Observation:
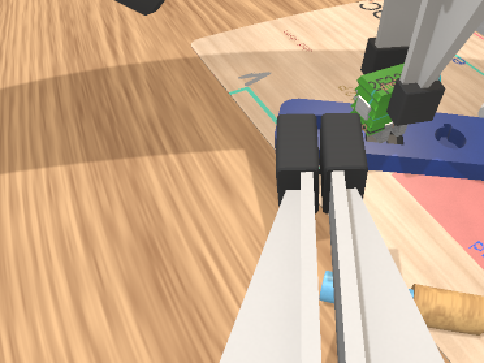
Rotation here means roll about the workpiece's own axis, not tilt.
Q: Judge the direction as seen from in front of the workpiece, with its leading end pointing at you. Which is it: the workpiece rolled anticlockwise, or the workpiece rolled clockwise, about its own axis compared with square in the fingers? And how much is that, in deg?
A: clockwise, 13 degrees
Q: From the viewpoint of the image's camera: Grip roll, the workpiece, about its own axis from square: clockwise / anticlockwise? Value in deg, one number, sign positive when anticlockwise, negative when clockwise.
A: 13
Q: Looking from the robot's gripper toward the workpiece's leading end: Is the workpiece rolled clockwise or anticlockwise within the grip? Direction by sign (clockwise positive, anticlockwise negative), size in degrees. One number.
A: -13
